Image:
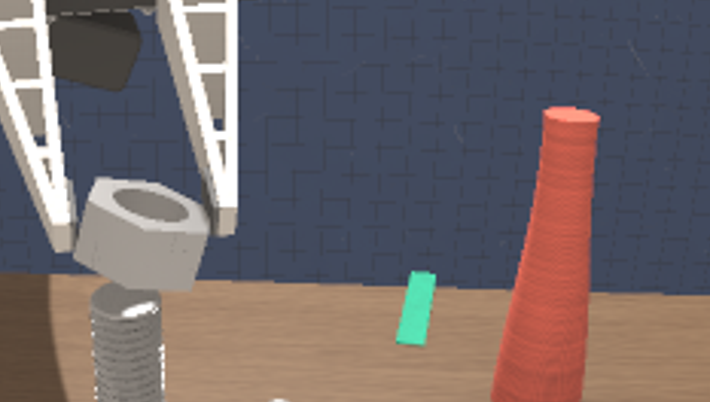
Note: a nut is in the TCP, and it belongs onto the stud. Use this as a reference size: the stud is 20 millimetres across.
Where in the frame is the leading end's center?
[135, 262]
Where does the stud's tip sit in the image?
[124, 297]
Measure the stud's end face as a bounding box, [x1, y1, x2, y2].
[91, 279, 158, 315]
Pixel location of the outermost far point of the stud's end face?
[124, 279]
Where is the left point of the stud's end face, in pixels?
[91, 299]
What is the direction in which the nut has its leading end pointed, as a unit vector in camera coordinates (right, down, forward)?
[-0.25, 0.89, 0.38]
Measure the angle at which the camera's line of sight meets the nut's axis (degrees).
67°
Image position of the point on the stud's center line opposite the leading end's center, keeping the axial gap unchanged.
[123, 269]
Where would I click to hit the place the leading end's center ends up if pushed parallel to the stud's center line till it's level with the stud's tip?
[136, 290]
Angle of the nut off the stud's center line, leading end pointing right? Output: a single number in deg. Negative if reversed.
-17
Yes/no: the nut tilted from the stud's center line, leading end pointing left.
yes
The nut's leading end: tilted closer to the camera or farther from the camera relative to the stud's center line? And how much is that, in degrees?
closer, 6°
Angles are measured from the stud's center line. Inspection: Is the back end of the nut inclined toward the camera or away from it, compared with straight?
The back end is inclined 6° away from the camera.
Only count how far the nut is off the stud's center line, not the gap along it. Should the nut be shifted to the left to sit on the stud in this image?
Yes
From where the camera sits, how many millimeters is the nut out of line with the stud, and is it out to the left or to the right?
3.2 mm, to the right
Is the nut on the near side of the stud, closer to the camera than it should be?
No
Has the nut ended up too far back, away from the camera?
Yes
